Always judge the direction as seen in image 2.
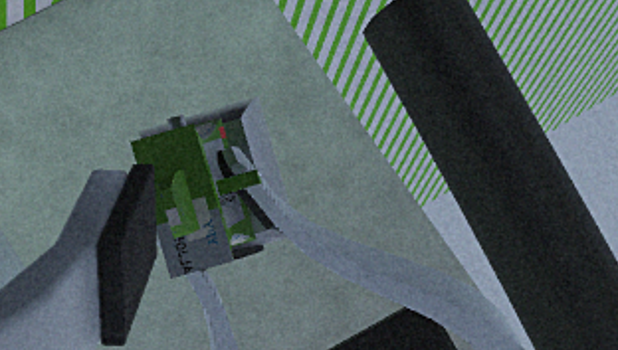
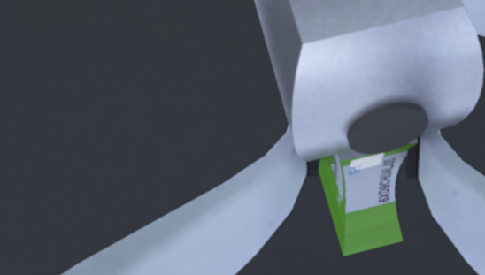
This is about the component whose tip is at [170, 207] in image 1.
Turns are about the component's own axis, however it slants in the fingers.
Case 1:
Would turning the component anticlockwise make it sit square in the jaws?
No
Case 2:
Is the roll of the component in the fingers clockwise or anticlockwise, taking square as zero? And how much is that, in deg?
Anticlockwise, 17°
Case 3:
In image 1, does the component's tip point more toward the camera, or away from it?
Toward
